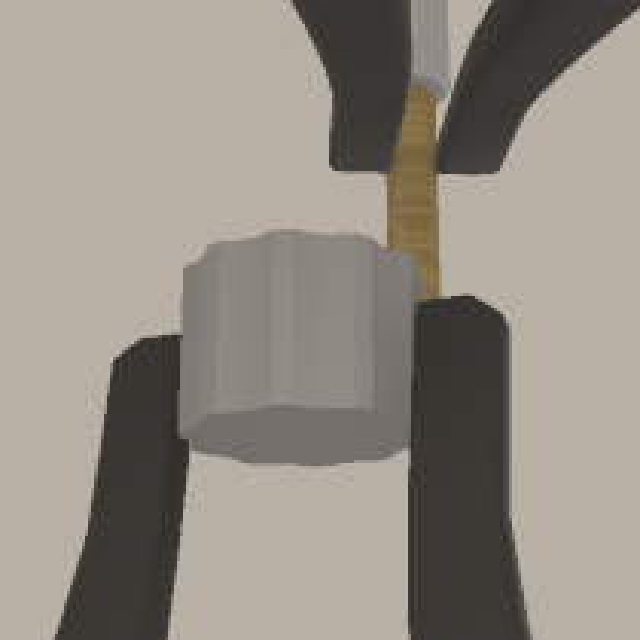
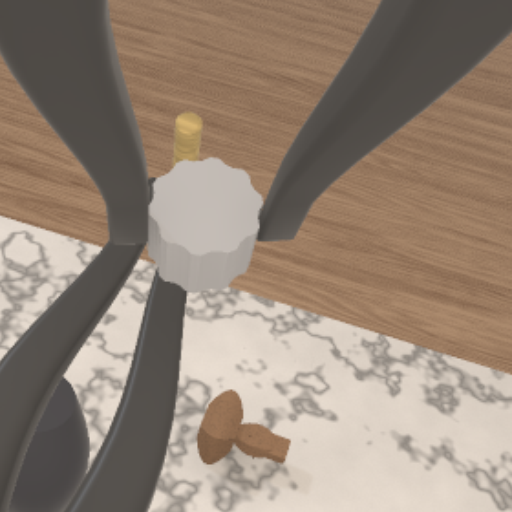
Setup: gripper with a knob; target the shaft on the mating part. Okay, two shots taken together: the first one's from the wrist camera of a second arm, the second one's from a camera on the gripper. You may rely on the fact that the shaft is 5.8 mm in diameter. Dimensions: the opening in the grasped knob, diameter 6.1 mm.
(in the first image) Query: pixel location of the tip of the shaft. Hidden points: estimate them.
[415, 358]
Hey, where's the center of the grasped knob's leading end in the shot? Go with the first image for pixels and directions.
[303, 277]
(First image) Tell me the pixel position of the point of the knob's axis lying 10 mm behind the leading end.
[302, 389]
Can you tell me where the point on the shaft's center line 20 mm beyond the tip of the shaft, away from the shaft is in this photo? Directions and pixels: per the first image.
[419, 538]
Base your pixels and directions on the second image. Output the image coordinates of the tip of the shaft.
[189, 120]
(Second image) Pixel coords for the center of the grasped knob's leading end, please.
[200, 246]
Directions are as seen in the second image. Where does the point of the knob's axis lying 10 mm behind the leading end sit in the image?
[203, 218]
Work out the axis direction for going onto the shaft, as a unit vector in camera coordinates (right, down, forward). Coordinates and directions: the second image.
[-0.03, 0.35, 0.94]
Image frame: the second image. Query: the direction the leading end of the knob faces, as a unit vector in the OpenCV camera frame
[-0.03, 0.35, 0.94]
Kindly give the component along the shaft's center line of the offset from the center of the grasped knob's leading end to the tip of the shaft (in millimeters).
2.6 mm
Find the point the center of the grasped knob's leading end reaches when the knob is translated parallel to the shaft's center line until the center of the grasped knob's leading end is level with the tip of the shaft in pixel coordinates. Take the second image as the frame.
[199, 253]
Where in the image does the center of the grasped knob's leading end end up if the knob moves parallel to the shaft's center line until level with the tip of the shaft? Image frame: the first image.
[303, 249]
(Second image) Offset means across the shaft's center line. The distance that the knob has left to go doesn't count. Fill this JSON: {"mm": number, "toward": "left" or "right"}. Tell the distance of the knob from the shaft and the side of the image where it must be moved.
{"mm": 5.0, "toward": "left"}
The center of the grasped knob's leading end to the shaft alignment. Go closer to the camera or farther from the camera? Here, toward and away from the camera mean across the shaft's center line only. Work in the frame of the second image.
Farther
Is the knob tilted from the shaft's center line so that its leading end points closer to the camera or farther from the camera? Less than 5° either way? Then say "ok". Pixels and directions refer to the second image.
ok
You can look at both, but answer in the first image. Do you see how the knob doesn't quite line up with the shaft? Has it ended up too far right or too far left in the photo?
It's ended up too far left.
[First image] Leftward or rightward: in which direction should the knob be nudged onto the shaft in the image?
Rightward
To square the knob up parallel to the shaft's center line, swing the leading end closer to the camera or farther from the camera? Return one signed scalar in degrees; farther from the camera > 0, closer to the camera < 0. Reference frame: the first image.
0
